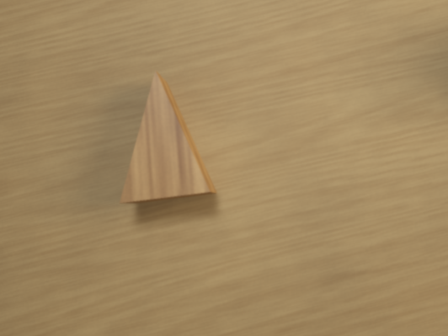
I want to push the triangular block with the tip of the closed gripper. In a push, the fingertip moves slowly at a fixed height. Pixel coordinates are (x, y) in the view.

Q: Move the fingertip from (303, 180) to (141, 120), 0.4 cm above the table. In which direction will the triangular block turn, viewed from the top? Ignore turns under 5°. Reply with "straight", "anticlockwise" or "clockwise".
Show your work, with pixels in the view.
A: In the view, it goes mostly left.
The center of mass is at (167, 156).
The push's line passes above the center of mass.
Pushing left, above the center of mass, turns it counterclockwise.
Answer: anticlockwise
